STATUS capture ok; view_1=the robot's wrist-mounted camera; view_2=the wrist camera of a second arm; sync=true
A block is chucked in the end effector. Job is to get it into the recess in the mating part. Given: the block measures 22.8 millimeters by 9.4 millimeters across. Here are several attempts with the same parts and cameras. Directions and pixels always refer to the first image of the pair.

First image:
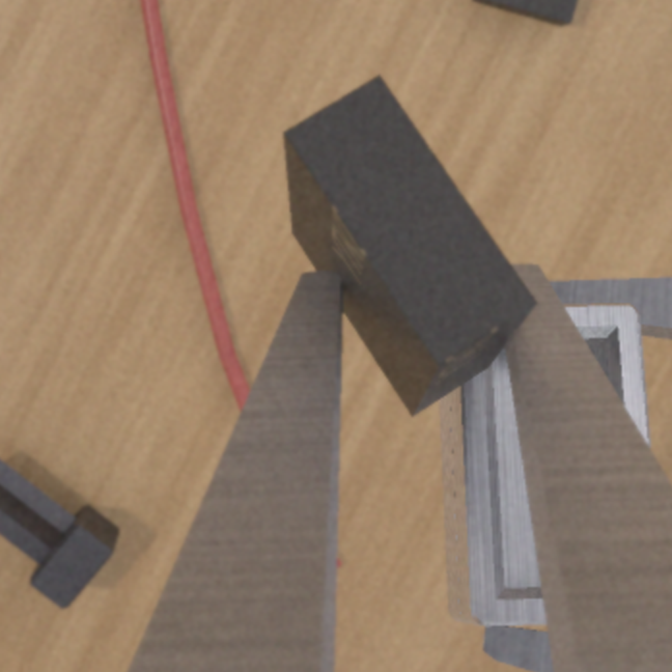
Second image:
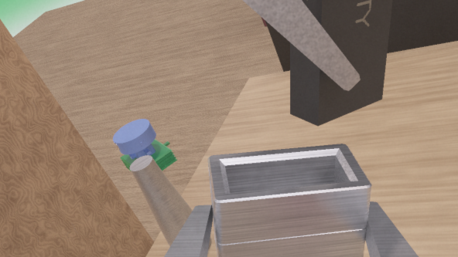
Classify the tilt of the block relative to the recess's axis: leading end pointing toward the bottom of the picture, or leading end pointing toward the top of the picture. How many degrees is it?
0.5° up
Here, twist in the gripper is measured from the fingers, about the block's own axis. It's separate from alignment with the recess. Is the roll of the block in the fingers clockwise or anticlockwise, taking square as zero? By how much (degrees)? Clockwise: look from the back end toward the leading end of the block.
31.3° anticlockwise
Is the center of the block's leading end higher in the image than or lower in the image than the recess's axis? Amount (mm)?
15.6 mm higher
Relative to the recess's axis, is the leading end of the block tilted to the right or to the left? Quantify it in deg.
0.5° right
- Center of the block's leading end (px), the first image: (389, 300)
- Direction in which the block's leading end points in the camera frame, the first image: [-0.03, 0.25, 0.97]

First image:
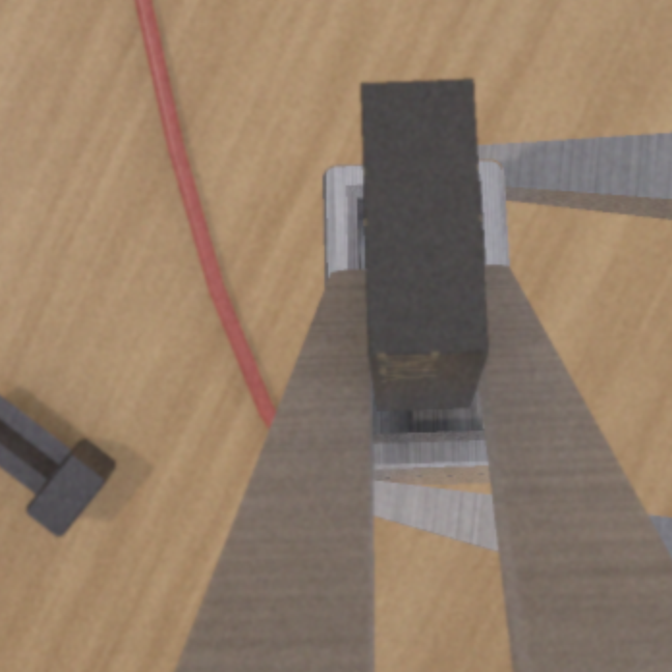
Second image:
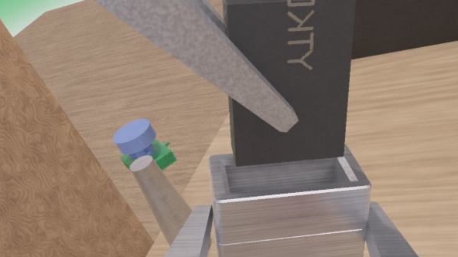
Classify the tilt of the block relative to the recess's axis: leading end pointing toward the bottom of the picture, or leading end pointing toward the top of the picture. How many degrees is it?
0.0°
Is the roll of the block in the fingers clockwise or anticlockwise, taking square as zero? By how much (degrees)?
0.0°
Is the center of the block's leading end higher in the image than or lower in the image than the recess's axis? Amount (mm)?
0.0 mm
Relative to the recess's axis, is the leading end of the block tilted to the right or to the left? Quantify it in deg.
0.0°
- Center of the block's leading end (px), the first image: (418, 300)
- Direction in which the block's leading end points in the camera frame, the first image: [0.03, 0.26, 0.97]

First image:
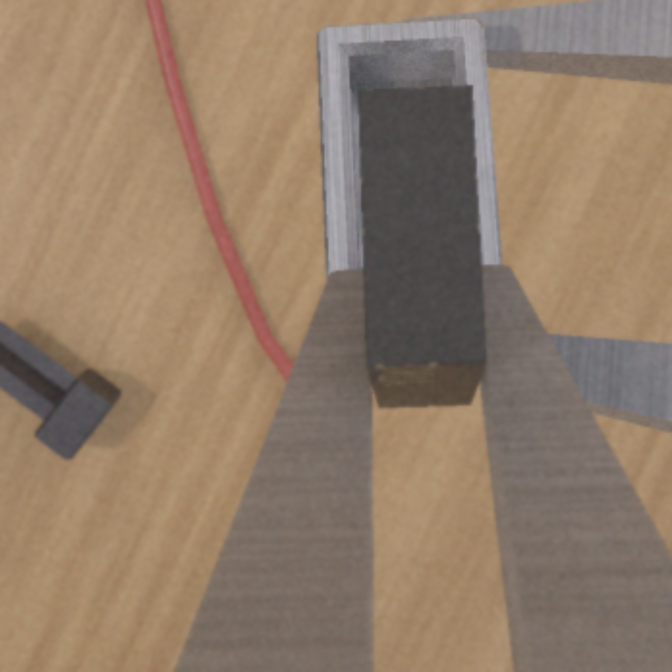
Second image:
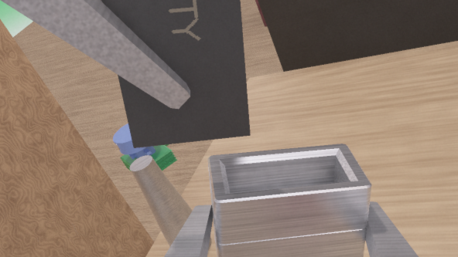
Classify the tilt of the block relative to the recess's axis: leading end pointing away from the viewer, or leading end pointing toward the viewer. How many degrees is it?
2.0° away
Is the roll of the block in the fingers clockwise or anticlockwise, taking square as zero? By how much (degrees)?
0.0°
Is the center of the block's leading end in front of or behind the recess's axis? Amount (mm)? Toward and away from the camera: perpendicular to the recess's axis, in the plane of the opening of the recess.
19.4 mm in front
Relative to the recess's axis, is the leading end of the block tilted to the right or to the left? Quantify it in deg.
0.5° right
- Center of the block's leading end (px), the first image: (420, 296)
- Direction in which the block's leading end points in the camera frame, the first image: [0.04, 0.22, 0.97]

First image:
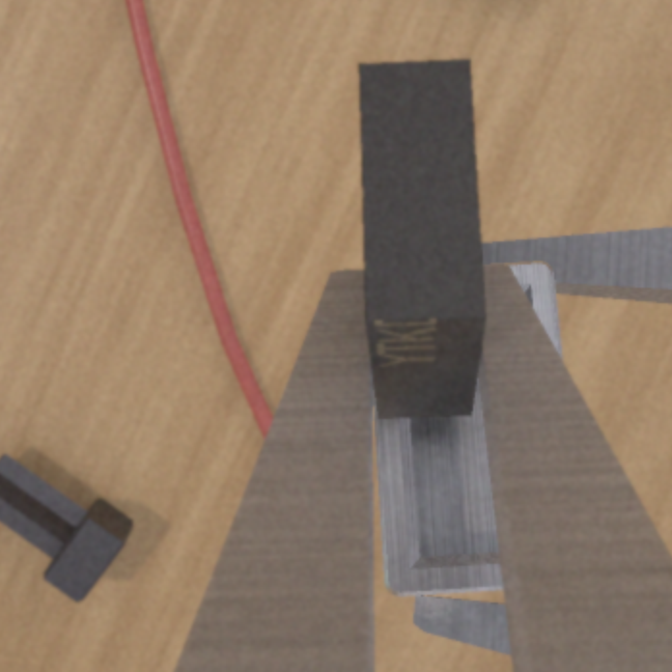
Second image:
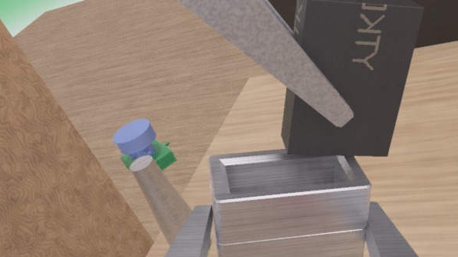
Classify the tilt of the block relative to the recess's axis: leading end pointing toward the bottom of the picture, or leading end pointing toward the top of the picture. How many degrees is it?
6.3° down
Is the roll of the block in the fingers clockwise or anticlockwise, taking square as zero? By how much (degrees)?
0.0°
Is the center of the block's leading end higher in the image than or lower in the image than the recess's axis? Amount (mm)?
11.4 mm higher
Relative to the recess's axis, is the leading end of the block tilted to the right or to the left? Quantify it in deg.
0.6° right
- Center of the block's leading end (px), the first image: (420, 309)
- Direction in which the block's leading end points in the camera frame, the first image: [0.04, 0.36, 0.93]

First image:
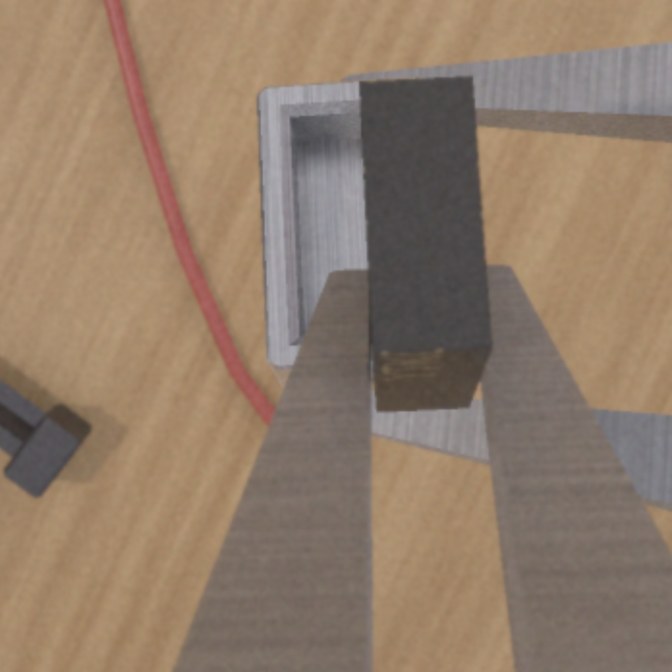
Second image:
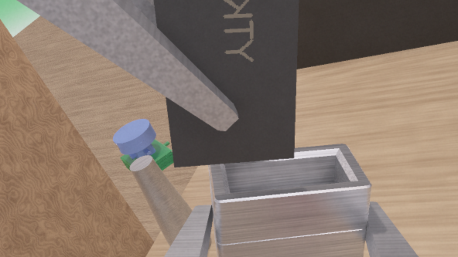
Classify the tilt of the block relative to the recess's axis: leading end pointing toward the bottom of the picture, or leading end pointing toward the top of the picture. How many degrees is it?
0.5° down
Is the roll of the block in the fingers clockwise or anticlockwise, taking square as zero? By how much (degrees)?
1.0° anticlockwise
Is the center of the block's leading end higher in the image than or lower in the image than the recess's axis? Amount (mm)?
11.6 mm lower
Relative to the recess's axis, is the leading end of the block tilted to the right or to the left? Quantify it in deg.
0.6° left
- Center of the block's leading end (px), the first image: (416, 300)
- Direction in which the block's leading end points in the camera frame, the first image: [0.02, 0.27, 0.96]
